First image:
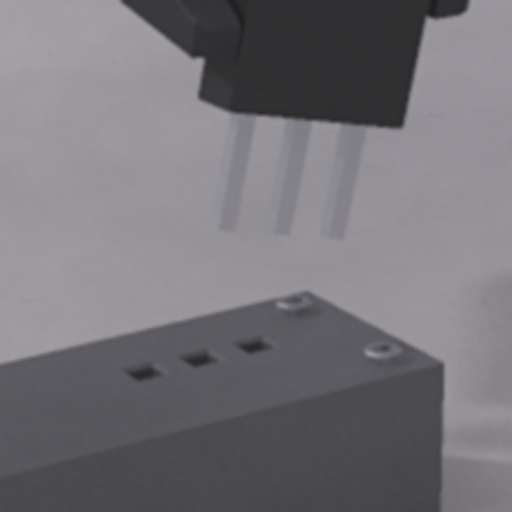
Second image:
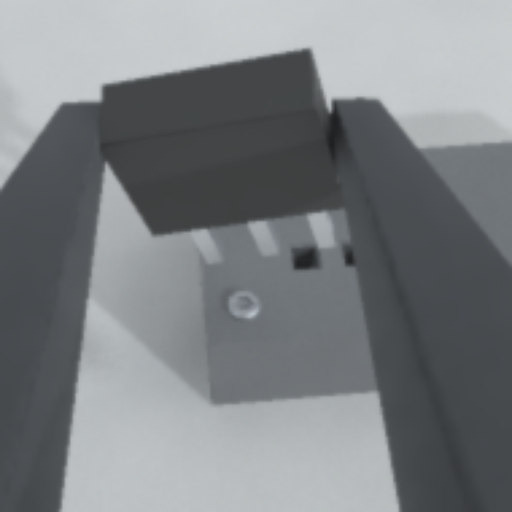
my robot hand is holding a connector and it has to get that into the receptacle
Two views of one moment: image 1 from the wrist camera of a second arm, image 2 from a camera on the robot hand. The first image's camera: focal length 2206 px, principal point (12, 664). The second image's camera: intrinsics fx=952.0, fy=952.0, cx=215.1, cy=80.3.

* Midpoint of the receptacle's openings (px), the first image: (201, 357)
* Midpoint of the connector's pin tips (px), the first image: (277, 232)
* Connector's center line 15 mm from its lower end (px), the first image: (300, 115)
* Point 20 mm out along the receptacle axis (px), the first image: (196, 204)
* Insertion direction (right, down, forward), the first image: [0.07, 0.87, 0.49]
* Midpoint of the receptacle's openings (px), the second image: (356, 252)
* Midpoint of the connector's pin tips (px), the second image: (270, 247)
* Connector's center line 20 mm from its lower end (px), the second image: (238, 173)
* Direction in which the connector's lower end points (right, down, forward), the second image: [0.25, 0.60, 0.76]
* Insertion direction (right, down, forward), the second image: [0.01, 0.65, 0.76]
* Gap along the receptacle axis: 12 mm
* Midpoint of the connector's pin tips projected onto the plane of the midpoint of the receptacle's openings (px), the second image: (267, 289)
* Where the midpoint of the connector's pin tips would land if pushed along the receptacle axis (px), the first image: (278, 322)
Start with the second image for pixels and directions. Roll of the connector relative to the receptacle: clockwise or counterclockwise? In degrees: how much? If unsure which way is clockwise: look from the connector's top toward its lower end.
4 degrees clockwise
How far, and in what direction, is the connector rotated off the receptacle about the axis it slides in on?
4 degrees clockwise
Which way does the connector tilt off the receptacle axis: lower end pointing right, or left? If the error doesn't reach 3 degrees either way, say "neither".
Right
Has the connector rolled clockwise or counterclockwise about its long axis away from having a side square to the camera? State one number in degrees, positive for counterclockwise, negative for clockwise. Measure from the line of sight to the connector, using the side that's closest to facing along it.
-18
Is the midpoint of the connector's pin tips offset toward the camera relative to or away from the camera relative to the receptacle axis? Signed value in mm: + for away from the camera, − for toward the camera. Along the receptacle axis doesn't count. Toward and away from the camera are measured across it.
-9
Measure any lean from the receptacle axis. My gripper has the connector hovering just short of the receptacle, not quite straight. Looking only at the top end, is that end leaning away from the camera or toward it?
Toward the camera.
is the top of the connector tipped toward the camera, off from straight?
yes
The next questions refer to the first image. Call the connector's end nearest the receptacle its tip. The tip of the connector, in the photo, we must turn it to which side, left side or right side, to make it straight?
right
